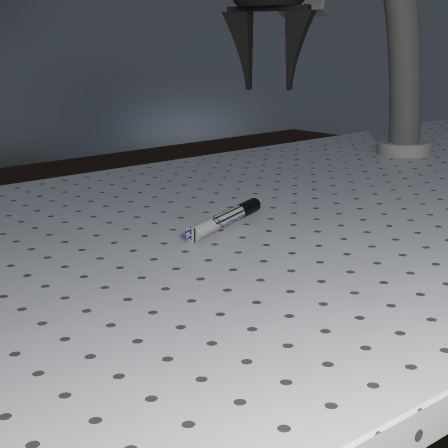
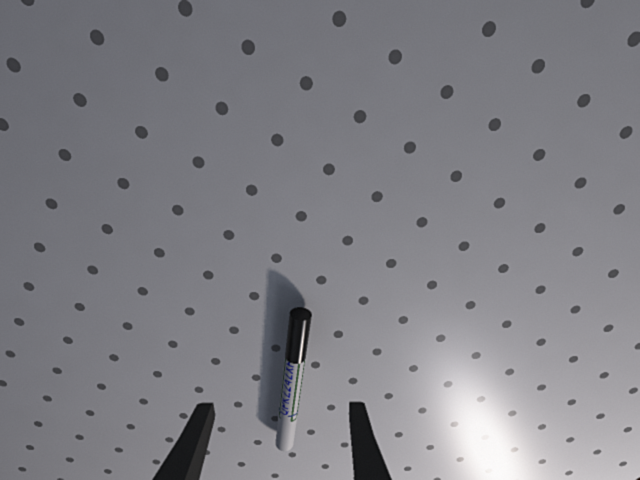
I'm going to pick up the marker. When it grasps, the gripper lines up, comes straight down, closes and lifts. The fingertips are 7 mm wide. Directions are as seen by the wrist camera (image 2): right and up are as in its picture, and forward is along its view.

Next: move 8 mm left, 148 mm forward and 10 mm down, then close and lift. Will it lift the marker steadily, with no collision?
Yes

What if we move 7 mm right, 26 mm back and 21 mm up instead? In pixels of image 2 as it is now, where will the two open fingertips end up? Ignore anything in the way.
[209, 376] and [382, 375]

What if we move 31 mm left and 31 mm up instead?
[120, 317] and [255, 316]
